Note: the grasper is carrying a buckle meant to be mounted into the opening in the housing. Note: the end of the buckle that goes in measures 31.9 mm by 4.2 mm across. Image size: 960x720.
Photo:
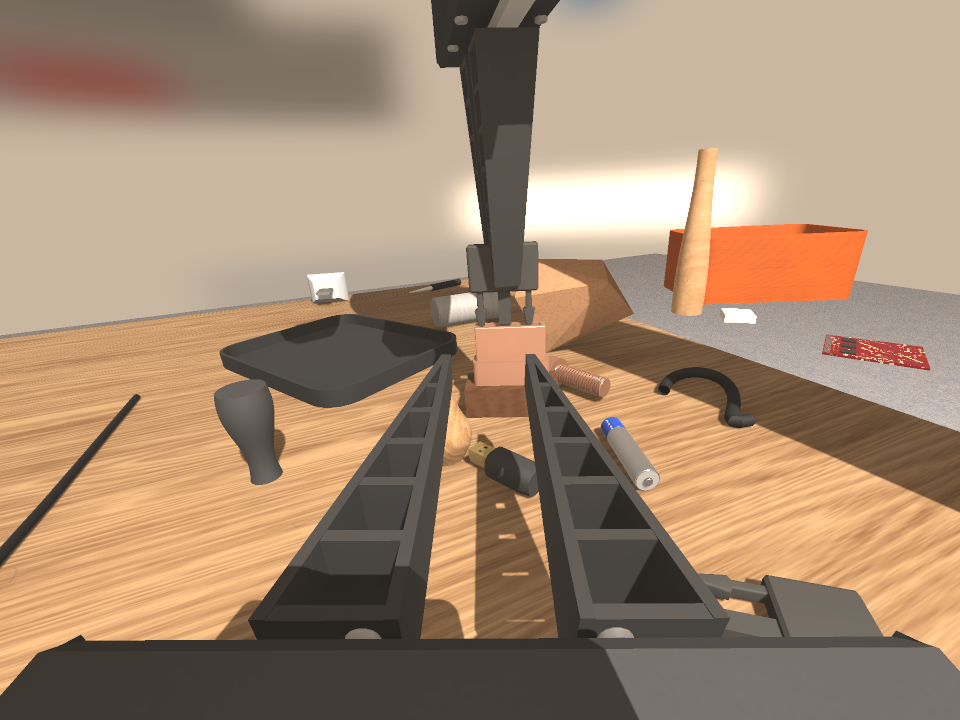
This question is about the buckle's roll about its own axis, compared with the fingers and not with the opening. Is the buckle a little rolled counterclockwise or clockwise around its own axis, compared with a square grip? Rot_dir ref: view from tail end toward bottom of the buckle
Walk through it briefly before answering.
Across its bottom, its midline runs from (478, 325) to (532, 323)
Square in the fingers, that would run from (479, 326) to (531, 321)
So it's rolled about 13° clockwise
So: Clockwise

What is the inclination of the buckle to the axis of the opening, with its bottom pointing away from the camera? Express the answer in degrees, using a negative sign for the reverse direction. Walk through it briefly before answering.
If it were straight, the buckle would be seen about 73° from end-on
It's seen about 72° from end-on
Its tail end leans 73 - 72 = 1° towards the camera, so its bottom points away from the camera
So: 1

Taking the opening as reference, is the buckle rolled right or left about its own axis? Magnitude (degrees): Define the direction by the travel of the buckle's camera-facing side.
1° left

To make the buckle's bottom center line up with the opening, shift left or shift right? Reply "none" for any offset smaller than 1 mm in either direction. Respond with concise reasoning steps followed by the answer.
Bottom at (505, 324), opening at (509, 324)
Gap along the axis ≈ 0.3 mm
Pushed straight in, it lands at (505, 324)
Its miss has a component of 4.6 px left
Scale that way ≈ 1.86 px/mm
Offset = 4.6 / 1.86 = 2.5 mm
So: Right

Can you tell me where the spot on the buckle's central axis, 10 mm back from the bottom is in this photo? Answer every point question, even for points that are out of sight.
(504, 306)

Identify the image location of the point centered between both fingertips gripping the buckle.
(504, 283)

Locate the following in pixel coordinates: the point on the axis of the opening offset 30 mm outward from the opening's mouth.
(508, 268)

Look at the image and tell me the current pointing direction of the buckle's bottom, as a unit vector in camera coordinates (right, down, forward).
[0.06, 0.92, 0.40]

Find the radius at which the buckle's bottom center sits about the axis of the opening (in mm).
2.5
